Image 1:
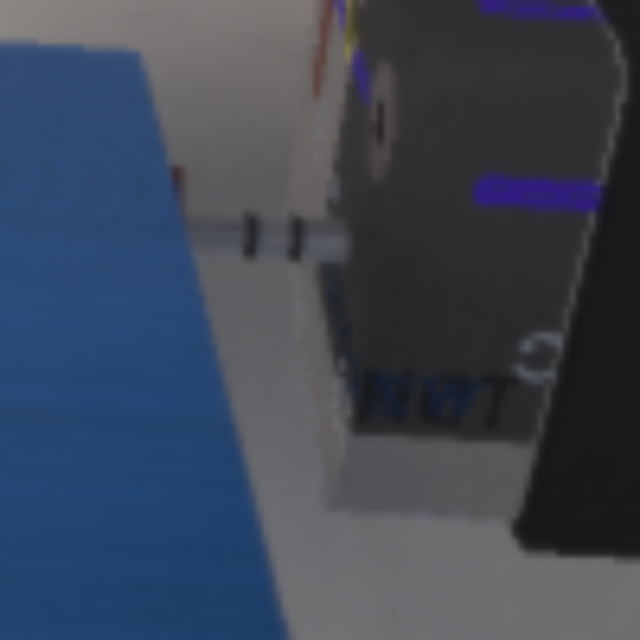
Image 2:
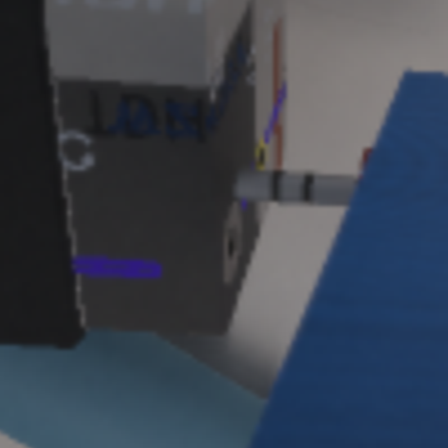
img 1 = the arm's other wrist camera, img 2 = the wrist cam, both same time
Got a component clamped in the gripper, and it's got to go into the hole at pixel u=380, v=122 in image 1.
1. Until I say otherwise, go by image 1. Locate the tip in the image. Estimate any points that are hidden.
(352, 242)
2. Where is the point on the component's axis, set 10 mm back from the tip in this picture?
(226, 233)
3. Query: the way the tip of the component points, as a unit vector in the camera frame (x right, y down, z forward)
[1.00, 0.07, 0.05]
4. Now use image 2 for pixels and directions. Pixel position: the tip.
(234, 183)
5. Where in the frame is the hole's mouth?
(232, 242)
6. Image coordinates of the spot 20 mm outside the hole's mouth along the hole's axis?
(405, 253)
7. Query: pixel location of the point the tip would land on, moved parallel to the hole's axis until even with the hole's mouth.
(224, 183)
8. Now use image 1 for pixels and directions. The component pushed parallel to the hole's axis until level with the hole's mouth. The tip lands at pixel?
(366, 243)
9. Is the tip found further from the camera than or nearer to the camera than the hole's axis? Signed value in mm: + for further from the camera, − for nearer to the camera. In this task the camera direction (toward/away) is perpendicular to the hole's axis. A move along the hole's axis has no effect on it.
3.0
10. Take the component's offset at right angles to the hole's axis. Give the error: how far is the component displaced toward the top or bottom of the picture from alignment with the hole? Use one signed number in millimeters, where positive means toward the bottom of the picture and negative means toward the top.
+9.5 mm
